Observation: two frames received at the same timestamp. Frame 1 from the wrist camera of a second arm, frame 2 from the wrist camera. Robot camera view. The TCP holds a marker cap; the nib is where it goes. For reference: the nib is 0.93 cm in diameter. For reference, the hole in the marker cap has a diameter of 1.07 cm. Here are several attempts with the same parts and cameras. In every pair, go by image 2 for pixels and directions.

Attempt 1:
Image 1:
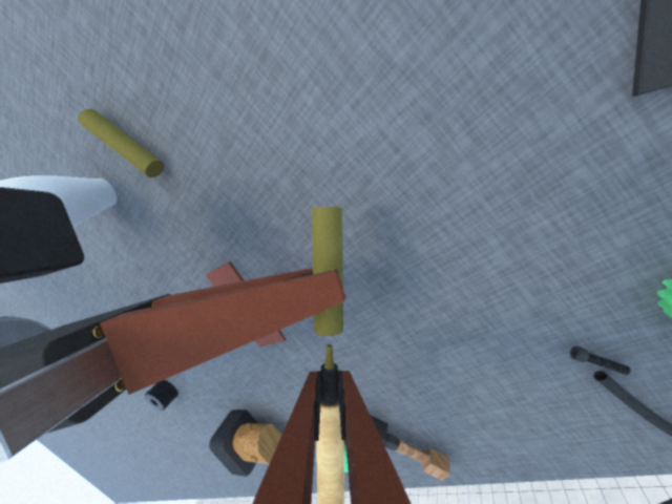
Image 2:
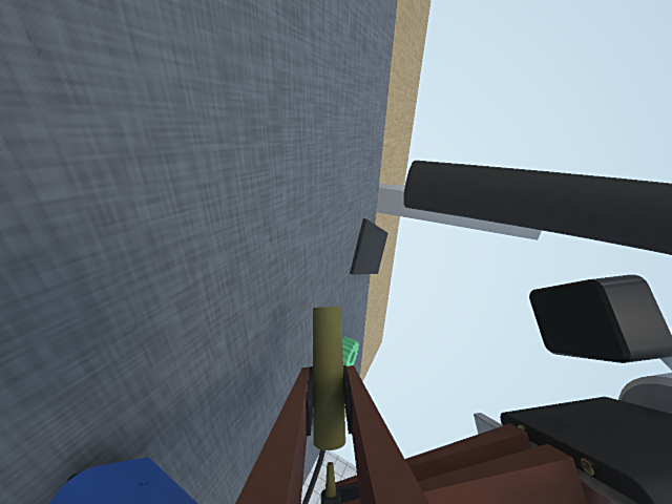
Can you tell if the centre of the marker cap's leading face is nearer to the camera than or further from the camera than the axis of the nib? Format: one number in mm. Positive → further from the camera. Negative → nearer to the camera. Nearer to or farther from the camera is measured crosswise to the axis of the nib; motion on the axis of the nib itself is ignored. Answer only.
0
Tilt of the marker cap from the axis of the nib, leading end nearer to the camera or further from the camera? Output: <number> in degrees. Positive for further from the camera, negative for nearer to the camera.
0

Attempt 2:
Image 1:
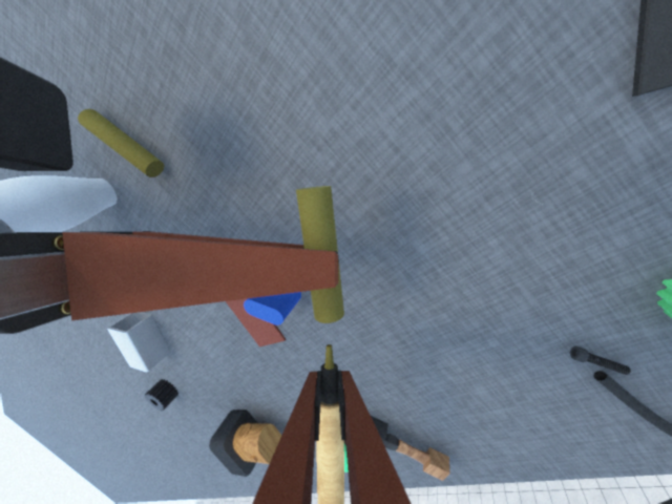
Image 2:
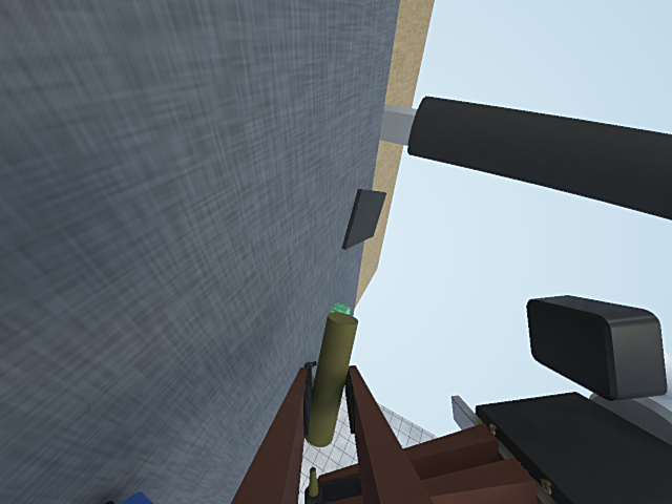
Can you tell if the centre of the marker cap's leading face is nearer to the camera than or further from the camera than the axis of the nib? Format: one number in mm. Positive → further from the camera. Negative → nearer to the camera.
0
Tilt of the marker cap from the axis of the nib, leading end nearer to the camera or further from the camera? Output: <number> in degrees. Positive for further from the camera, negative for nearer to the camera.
7

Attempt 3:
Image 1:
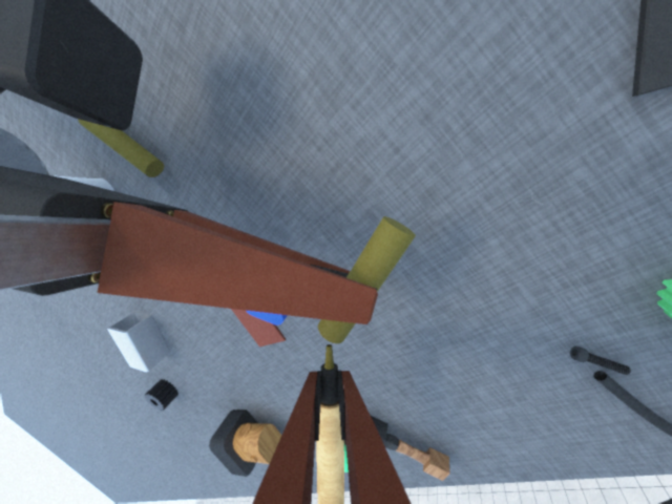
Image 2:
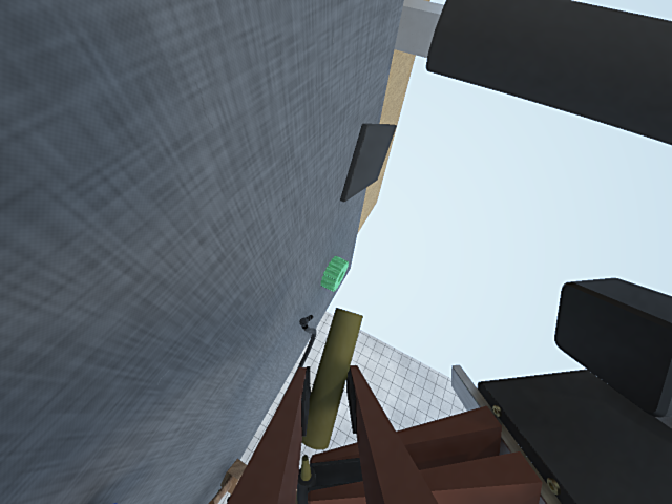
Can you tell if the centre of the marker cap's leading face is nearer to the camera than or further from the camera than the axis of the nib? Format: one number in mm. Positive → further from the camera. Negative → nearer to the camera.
1
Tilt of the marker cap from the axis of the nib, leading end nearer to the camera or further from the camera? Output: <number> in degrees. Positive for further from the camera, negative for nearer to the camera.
-27

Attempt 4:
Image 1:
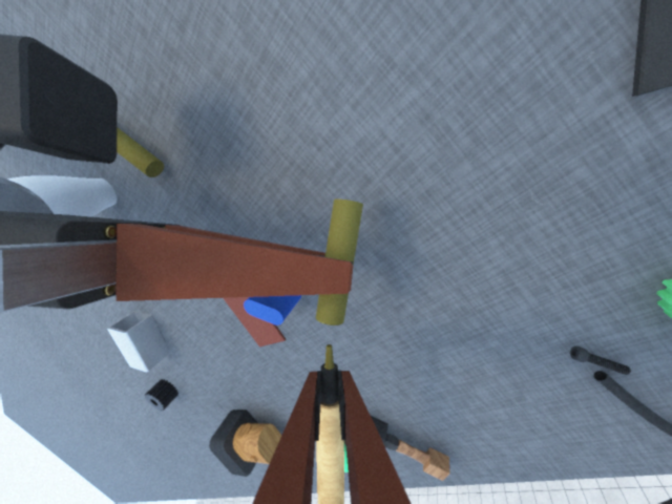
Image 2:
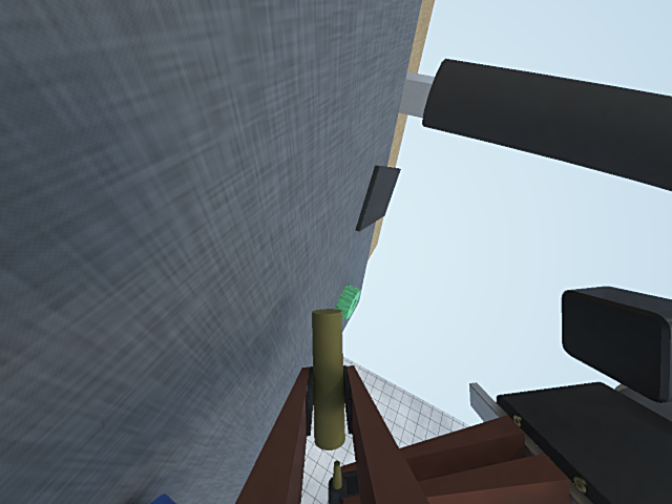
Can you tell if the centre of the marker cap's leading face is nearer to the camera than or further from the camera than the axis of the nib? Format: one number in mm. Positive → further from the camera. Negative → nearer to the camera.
0
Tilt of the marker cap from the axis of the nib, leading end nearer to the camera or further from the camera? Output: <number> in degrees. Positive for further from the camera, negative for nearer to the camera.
-10

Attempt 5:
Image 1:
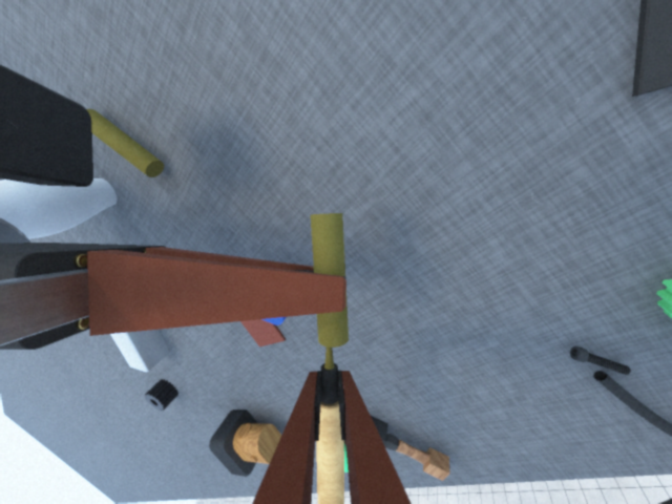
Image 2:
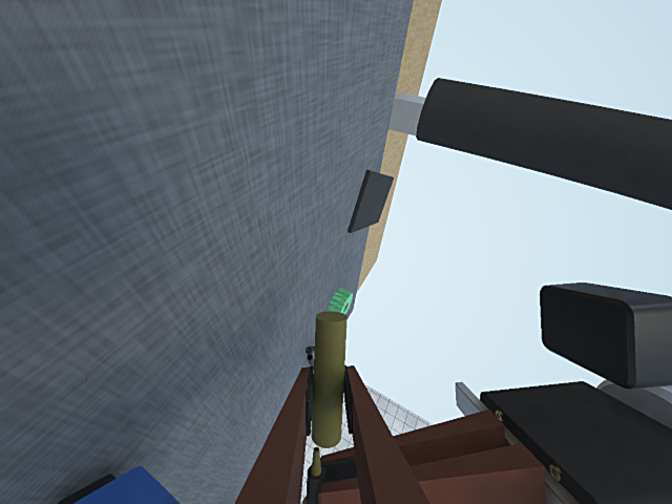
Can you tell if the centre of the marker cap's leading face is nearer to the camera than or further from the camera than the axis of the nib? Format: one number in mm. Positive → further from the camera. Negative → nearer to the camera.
2
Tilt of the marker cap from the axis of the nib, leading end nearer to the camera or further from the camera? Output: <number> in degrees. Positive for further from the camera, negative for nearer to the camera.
3

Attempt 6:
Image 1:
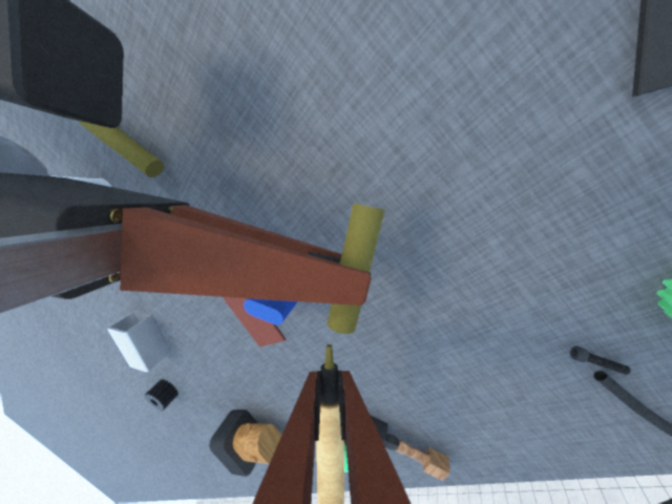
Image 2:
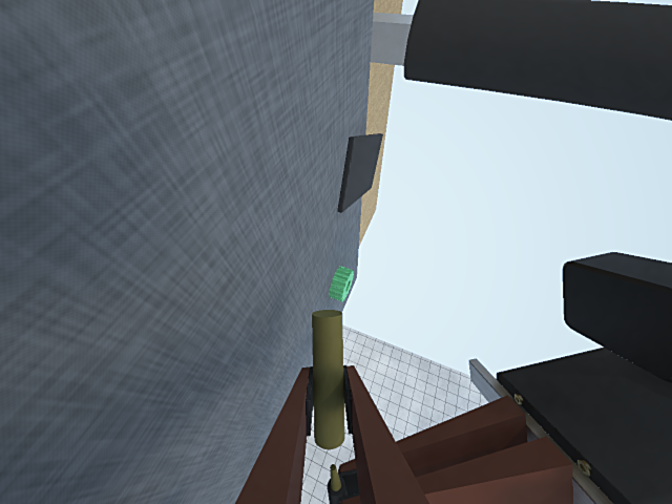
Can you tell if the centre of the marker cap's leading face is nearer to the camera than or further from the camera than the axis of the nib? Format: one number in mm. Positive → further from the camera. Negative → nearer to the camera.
6
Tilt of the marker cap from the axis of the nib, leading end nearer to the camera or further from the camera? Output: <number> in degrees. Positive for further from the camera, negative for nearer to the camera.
-11
